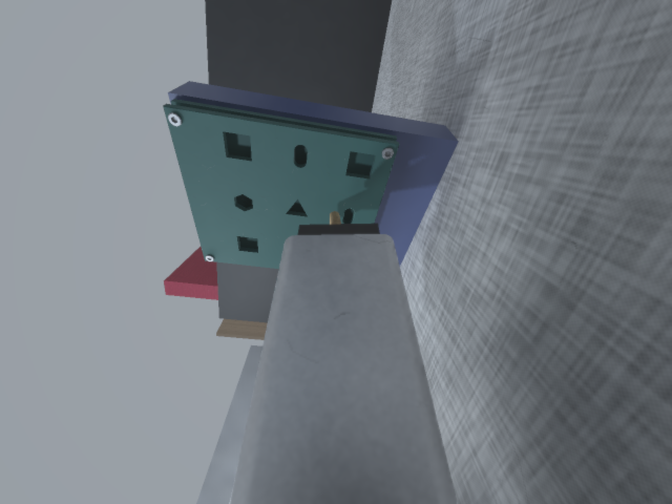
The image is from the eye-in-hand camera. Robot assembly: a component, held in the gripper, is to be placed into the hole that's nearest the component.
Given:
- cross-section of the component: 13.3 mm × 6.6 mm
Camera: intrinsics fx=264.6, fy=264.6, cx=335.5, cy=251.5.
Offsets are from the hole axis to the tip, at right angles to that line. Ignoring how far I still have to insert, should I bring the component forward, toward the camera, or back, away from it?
I should bring it back.

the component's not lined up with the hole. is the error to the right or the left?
to the left

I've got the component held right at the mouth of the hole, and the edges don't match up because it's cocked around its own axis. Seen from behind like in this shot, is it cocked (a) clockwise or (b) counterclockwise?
b
